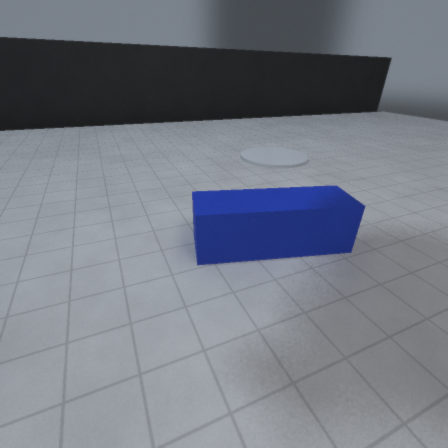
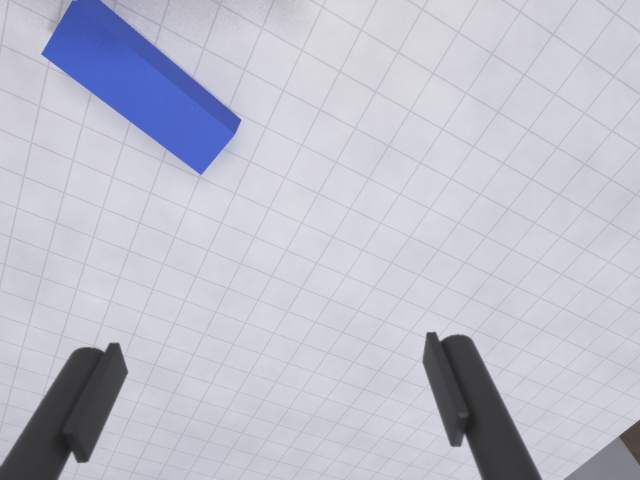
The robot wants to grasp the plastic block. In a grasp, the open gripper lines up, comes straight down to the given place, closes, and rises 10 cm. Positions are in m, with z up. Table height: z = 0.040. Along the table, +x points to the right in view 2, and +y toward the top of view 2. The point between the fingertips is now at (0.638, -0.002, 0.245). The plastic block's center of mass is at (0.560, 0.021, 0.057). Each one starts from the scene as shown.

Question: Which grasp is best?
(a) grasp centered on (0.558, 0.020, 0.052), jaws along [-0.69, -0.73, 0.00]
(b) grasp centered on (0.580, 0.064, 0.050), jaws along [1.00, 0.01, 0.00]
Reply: (a)

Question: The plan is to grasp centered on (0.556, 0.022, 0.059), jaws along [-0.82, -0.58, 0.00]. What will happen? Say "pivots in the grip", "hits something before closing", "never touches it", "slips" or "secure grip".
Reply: secure grip

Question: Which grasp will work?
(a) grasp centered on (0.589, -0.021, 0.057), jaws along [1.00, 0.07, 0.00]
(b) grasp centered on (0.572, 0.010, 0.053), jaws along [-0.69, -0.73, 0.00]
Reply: (b)

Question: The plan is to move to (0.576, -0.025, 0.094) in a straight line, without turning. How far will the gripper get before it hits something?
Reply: All the way

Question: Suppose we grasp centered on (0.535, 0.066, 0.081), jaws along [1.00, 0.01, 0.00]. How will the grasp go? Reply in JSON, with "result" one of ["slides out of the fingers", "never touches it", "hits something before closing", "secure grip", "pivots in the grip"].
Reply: {"result": "never touches it"}

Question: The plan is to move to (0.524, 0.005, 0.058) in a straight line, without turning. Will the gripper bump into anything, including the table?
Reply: Yes.

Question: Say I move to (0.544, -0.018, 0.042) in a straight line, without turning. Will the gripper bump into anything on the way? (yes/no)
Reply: yes

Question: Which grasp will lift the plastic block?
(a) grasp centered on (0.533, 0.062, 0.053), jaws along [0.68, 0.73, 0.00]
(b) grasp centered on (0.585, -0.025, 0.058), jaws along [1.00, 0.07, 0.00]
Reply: (a)

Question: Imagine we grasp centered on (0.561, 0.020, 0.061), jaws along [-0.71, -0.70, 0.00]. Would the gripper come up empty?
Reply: No.

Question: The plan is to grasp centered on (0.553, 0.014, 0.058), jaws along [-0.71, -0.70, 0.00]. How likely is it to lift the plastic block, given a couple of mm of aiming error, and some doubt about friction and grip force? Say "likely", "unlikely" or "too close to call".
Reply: likely

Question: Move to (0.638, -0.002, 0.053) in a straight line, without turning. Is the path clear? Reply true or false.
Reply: false
